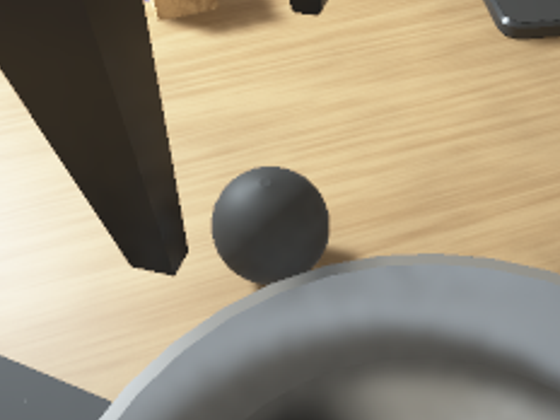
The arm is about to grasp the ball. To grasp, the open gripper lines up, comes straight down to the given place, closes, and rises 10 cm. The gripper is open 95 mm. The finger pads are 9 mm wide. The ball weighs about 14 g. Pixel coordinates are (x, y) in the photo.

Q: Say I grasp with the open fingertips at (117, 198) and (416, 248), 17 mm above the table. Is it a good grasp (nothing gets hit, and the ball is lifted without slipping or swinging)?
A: Yes.
